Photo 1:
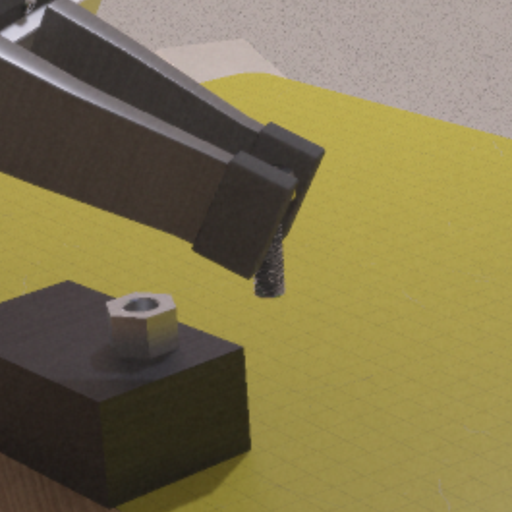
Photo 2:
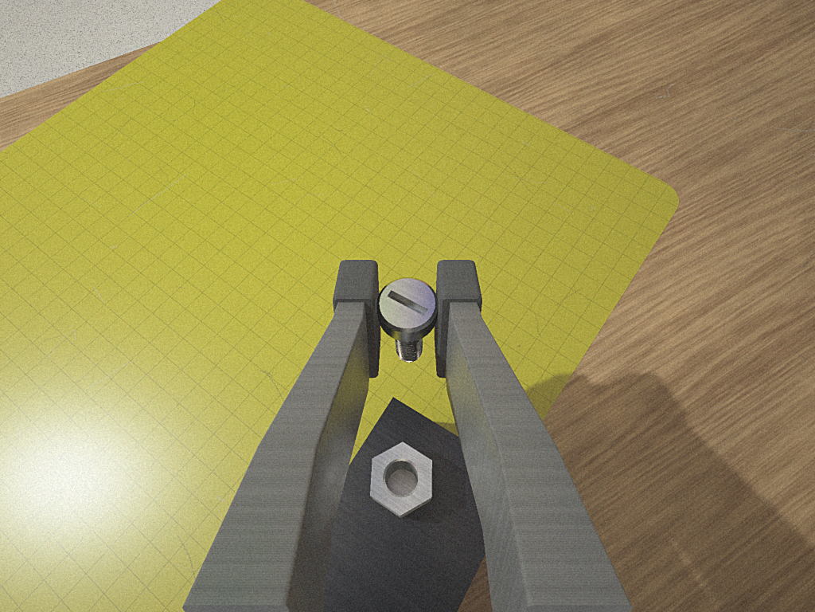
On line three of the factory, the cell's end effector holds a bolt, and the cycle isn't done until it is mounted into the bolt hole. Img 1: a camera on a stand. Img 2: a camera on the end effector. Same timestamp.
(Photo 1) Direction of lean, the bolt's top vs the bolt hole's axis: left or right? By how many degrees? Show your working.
Tip at (269, 293)
10 mm back along its center line: (267, 255)
If it were straight, that would be at (267, 255)
The difference has a component of 0.4 px right
At about 4.06 px/mm, that's 0.4 / 4.06 = 0.1 mm
Its top leans asin(0.1 / 10) = 1° that way, so its tip points left
Final answer: 1 degree right
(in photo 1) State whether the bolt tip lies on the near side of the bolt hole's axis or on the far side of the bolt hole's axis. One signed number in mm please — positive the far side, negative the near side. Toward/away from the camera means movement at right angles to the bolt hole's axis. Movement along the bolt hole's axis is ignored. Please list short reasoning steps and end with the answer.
Tip at (269, 293), bolt hole at (140, 304)
Gap along the axis ≈ 5.8 mm
Pushed straight in, it lands at (271, 315)
Its miss has a component of 20.1 px to the near side
Scale that way ≈ 1.41 px/mm
Offset = 20.1 / 1.41 = 14.3 mm
Final answer: -14.3
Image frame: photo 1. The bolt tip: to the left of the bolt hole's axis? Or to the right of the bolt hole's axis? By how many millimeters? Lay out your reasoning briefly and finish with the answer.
Tip at (269, 293), bolt hole at (140, 304)
Gap along the axis ≈ 5.8 mm
Pushed straight in, it lands at (271, 315)
Its miss has a component of 129.3 px right
Scale that way ≈ 3.96 px/mm
Offset = 129.3 / 3.96 = 32.7 mm
Final answer: 32.7 mm right
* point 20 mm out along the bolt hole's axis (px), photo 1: (134, 231)
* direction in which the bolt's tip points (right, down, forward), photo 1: [0.08, 0.96, 0.28]
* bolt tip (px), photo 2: (409, 350)
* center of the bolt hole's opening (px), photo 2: (401, 477)
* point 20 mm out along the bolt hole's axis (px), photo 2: (399, 467)
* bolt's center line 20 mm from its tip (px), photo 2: (408, 322)
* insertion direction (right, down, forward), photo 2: [0.01, 0.44, 0.90]
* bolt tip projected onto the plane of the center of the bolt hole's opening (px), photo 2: (409, 357)
